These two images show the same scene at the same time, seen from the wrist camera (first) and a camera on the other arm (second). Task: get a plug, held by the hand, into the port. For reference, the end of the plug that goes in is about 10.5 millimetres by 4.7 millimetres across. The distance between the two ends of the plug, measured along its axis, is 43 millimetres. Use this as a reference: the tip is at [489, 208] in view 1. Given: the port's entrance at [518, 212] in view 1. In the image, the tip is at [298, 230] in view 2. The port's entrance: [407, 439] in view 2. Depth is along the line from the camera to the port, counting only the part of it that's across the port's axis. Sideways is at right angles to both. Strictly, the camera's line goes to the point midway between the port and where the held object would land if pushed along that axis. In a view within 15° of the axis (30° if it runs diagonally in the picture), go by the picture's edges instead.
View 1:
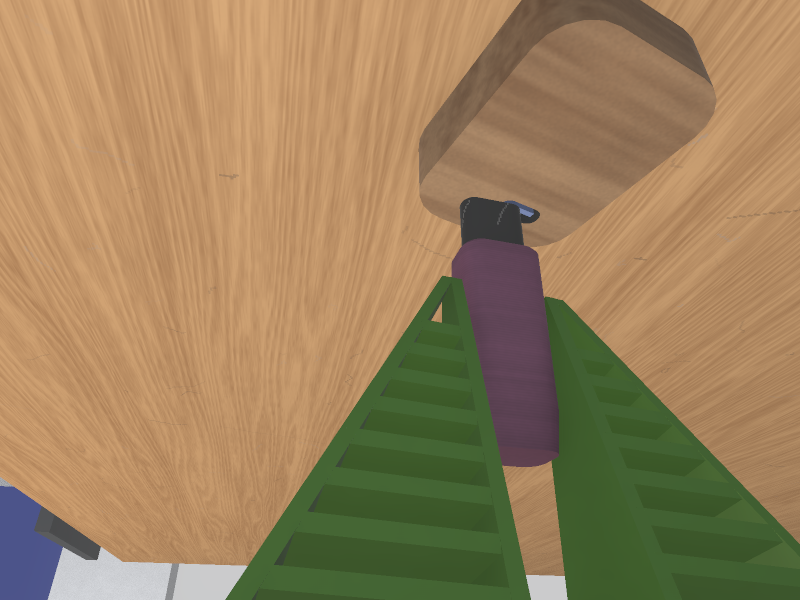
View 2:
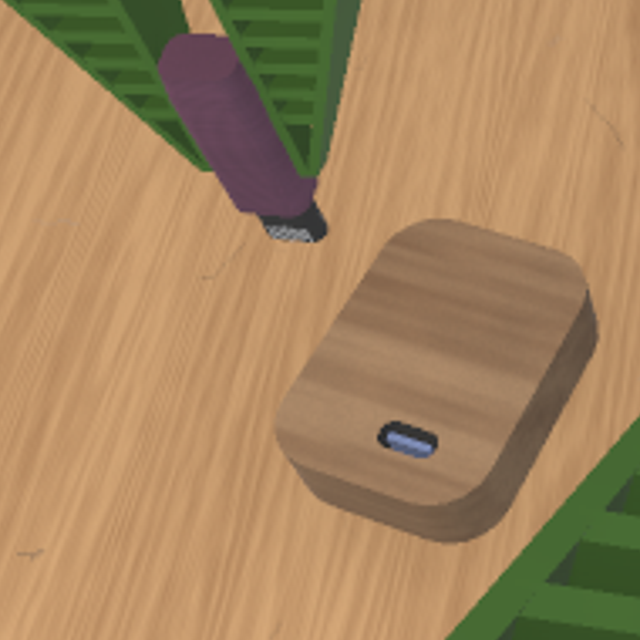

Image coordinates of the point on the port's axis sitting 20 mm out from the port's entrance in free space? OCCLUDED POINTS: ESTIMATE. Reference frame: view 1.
[527, 283]
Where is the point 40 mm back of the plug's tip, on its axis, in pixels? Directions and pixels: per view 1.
[509, 438]
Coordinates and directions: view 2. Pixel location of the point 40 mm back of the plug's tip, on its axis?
[207, 68]
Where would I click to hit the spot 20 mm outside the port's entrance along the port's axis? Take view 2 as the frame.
[375, 378]
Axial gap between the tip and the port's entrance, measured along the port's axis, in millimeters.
24.1 mm
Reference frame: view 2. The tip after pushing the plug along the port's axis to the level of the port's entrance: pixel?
[341, 311]
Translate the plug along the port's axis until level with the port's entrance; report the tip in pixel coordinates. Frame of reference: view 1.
[480, 112]
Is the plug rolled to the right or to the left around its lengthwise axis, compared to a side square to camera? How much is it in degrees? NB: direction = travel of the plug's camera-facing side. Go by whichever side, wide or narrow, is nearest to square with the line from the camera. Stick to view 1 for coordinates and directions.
right, 26°
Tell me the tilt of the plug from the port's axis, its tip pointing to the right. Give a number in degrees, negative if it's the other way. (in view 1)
1
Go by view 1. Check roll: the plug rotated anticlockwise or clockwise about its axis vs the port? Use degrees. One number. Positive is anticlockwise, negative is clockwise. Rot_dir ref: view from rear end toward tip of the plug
14
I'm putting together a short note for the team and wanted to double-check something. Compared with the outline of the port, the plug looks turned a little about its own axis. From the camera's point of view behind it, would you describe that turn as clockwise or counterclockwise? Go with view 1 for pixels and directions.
Counterclockwise
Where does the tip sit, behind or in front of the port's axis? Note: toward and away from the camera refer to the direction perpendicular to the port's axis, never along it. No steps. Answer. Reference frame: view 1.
in front
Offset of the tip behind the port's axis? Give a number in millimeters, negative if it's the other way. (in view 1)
-31.3
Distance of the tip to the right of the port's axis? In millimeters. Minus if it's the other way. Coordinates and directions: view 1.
-5.4
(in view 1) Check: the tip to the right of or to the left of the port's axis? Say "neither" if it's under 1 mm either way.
left
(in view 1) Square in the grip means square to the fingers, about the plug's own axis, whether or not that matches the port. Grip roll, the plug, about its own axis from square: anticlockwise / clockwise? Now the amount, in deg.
0°
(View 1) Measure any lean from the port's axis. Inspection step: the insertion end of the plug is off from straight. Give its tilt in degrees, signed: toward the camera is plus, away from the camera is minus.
2°
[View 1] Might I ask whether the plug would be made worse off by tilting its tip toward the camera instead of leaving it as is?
Yes
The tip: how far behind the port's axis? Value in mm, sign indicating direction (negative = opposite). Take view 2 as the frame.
31.8
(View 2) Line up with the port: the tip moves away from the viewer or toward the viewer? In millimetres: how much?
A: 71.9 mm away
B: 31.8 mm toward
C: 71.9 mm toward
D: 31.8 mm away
B
